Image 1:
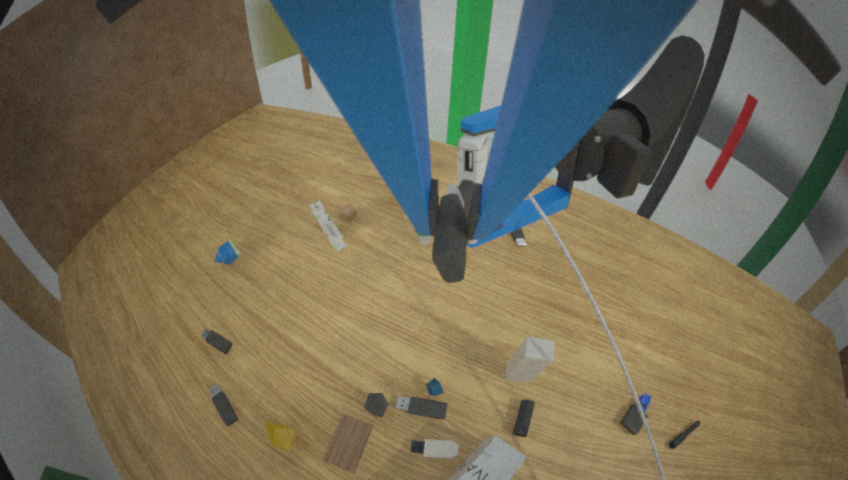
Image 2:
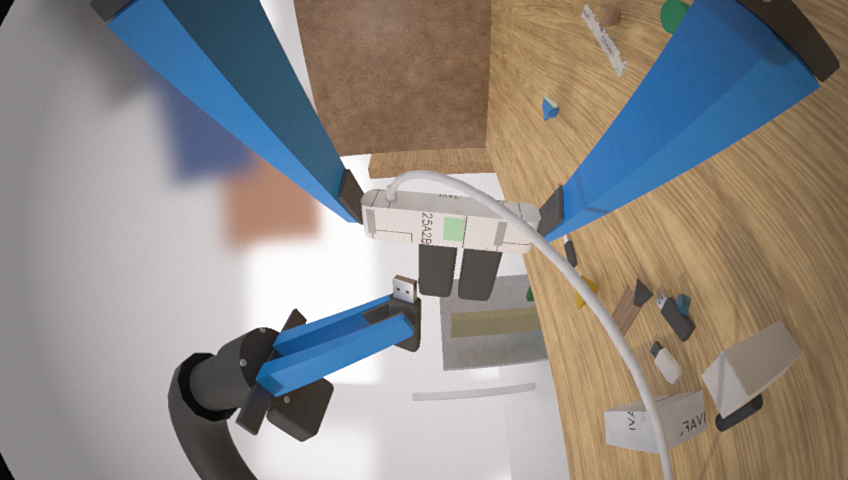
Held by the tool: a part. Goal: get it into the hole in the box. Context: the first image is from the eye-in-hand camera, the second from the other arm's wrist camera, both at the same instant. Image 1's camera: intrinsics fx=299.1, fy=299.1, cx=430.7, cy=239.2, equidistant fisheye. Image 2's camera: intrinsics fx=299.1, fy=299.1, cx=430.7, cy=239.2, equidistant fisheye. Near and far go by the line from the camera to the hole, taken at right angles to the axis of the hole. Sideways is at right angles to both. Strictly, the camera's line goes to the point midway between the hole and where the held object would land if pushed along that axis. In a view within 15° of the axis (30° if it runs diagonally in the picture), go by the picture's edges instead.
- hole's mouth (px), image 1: x=468, y=161
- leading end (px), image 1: x=455, y=194
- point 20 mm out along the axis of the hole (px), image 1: x=458, y=177
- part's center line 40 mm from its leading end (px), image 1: x=449, y=253
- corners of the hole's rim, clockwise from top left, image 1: x=464, y=150, x=473, y=151, x=472, y=171, x=464, y=170
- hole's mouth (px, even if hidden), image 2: x=393, y=234
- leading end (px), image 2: x=404, y=279
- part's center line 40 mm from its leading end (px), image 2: x=405, y=335
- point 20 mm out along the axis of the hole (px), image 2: x=395, y=265
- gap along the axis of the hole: 0.0278 m
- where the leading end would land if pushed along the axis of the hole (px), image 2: x=403, y=236
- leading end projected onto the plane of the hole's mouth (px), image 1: x=470, y=168

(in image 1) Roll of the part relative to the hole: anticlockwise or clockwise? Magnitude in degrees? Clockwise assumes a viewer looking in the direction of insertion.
anticlockwise, 18.2°

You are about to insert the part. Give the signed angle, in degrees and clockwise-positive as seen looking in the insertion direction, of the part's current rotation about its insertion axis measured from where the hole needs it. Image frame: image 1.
-18.2°

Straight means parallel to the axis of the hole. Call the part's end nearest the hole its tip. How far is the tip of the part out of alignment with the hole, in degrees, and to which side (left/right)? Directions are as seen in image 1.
13.3 degrees, left

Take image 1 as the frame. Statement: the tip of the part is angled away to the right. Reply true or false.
false

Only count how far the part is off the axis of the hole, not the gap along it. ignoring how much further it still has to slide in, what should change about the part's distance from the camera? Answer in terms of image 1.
make it closer

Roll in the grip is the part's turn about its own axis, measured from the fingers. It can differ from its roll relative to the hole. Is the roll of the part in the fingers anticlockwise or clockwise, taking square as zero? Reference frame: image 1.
anticlockwise

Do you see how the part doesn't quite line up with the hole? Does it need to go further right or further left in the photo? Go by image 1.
It needs to go further left.

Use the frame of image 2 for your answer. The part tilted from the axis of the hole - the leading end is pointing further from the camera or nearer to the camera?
further

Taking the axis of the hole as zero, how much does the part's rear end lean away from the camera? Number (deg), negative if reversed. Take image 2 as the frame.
-14.2
